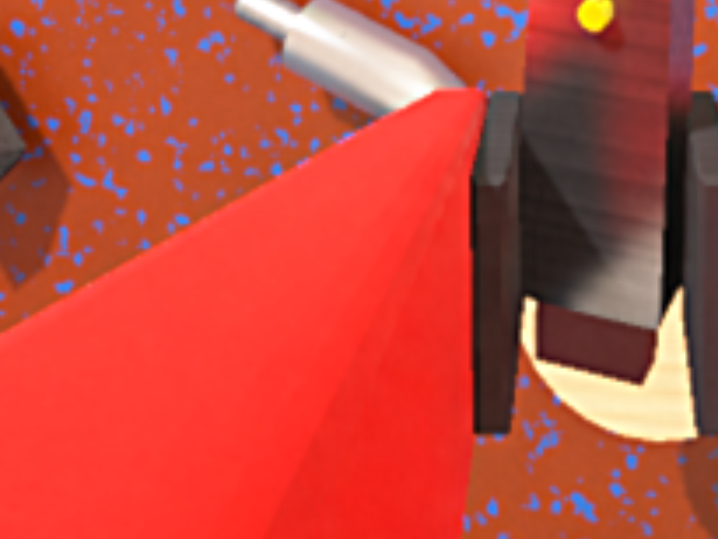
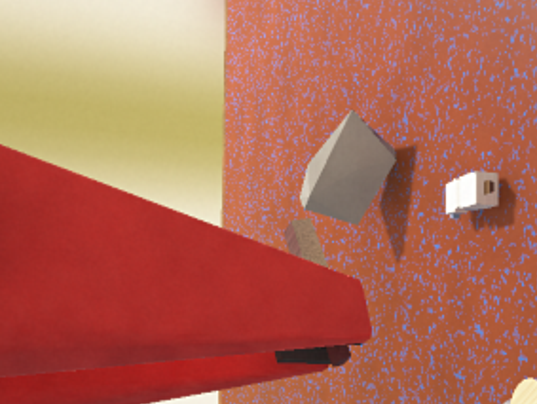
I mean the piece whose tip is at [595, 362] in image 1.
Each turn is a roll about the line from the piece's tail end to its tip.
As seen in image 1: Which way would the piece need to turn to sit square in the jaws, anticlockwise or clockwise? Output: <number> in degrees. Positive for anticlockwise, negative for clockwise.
18
